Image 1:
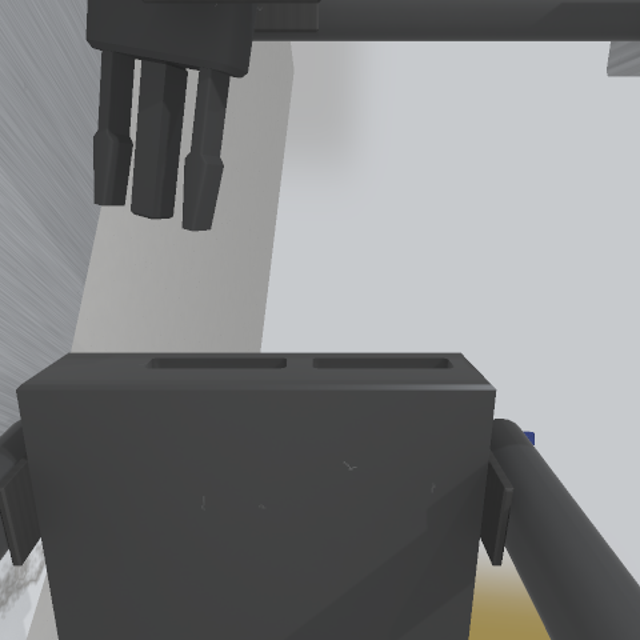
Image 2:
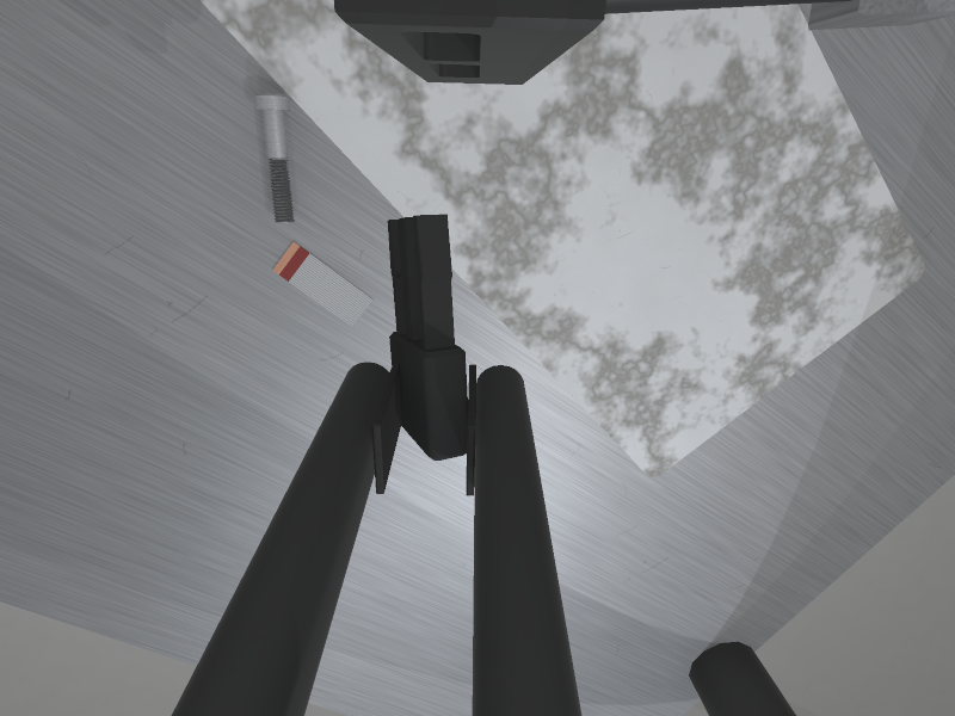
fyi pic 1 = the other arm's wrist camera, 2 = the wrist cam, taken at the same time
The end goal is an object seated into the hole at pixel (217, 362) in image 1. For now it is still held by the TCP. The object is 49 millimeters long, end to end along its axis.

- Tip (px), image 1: [152, 216]
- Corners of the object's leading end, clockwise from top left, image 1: [92, 203], [115, 203], [211, 229], [192, 231]
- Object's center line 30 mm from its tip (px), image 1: [167, 36]
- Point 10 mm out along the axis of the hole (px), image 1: [214, 310]
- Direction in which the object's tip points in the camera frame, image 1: [-0.19, 0.90, 0.39]
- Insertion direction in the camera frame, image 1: [0.00, 0.94, 0.33]
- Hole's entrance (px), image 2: [457, 71]
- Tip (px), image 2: [415, 217]
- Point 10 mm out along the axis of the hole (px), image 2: [456, 136]
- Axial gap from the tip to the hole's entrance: 26.3 mm
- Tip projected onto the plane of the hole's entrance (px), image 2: [411, 75]
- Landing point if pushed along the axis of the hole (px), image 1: [163, 351]

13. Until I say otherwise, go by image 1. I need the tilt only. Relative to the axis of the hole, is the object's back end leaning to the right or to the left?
Right

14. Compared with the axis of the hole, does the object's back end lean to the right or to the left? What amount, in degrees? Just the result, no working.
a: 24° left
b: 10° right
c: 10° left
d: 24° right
b

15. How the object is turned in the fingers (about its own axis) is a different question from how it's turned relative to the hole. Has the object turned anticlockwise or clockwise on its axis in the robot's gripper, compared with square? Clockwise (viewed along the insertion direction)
Clockwise

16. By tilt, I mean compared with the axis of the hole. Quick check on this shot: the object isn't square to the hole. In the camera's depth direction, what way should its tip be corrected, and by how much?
Toward the camera, 6°

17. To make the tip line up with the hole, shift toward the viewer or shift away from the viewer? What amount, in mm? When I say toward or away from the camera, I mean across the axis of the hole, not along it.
Toward, 11.3 mm

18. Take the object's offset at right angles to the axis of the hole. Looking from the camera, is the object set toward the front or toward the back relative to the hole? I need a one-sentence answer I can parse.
It is set toward the back.

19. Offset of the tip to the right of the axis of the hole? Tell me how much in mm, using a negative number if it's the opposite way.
-10.3

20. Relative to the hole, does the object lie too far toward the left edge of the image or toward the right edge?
It lies too far toward the left edge.

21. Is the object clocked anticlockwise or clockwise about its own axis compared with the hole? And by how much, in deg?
Clockwise, 23°

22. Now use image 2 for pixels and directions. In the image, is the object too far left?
Yes

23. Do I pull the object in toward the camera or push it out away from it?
Pull it in toward the camera, 13.0 mm.

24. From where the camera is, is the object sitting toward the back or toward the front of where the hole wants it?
back
